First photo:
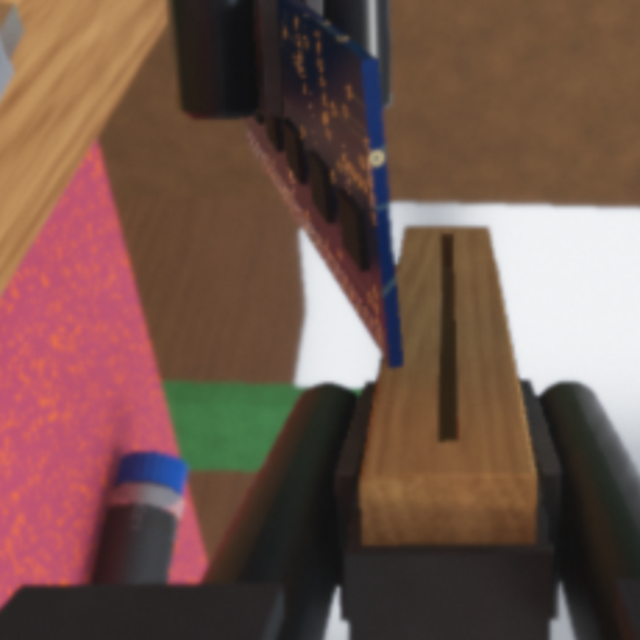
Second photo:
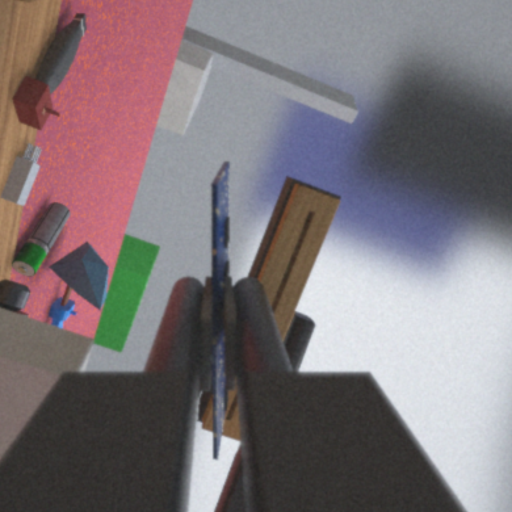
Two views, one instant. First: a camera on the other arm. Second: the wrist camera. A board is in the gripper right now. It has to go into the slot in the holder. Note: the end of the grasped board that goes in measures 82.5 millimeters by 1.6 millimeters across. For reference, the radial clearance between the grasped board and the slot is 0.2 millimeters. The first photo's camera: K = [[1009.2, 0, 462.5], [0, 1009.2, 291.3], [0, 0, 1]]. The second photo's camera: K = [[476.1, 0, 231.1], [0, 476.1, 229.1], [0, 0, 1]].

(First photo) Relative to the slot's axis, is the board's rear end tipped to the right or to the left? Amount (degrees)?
left, 3°
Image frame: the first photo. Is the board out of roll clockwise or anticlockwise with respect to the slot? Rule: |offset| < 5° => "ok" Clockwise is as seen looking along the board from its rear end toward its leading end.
anticlockwise
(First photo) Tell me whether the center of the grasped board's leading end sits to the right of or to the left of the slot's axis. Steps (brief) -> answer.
Leading end at [307, 228], slot at [447, 307]
Gap along the axis ≈ 8.9 mm
Pushed straight in, it lands at [310, 289]
Its miss has a component of 137.0 px to the left
Scale that way ≈ 7.19 px/mm
Offset = 137.0 / 7.19 = 19.1 mm
Final answer: left
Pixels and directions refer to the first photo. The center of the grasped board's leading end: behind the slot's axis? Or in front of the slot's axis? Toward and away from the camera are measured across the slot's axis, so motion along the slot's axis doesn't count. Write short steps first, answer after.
The first photo: leading end at [307, 228], slot at [447, 307]
The second photo: leading end at [226, 284], slot at [268, 319]
Let g be the gap along the axis, d the offset away from the first photo's camera, and s the offset to the right in the first photo
s ≈ -19.0 mm
In the first photo it looks 11.3 mm out along the axis: 0.95 g + 0.31 d + 0.02 s = 11.3
In the second photo it looks -14.9 mm out along the axis: 0.35 g - 0.78 d + 0.51 s = -14.9
Solving: g = 8.8 mm, d = 10.6 mm
Final answer: behind
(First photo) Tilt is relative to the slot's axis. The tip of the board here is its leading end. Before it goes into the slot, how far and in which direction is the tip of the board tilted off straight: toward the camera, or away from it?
10° away from the camera
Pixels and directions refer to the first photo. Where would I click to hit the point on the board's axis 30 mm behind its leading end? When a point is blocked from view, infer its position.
[279, 13]
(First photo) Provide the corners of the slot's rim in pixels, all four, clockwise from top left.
[441, 236], [453, 236], [458, 434], [437, 435]
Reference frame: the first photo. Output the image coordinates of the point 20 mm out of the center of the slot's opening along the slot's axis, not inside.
[446, 161]
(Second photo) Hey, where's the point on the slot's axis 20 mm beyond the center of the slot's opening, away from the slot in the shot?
[275, 340]
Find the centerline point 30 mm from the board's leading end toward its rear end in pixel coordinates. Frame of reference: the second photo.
[216, 329]
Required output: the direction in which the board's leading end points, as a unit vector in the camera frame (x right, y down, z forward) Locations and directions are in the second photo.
[0.08, -0.30, 0.95]
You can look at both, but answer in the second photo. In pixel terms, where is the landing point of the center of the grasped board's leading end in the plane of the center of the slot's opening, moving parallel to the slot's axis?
[226, 277]
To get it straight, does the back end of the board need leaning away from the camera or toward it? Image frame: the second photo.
Toward the camera
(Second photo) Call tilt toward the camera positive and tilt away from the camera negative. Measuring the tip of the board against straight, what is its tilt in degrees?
+7°
